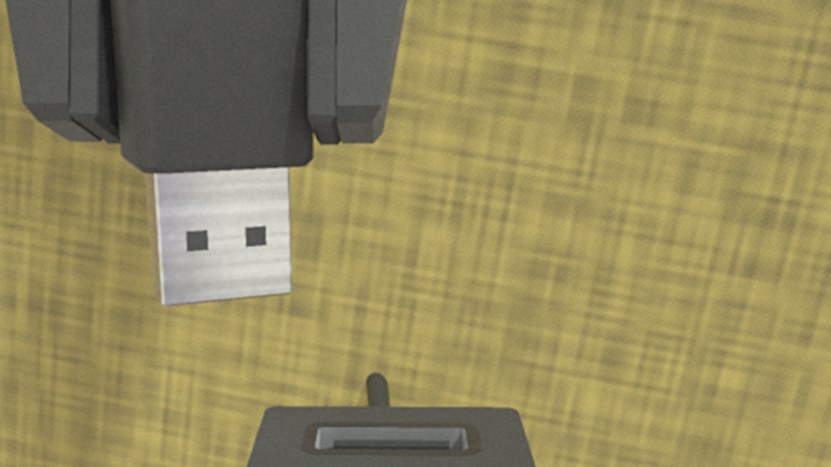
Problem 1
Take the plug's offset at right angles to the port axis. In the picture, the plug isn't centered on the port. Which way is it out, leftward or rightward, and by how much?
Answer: Leftward, 14.3 mm
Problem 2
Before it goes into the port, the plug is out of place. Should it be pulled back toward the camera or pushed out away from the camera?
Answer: Pulled back
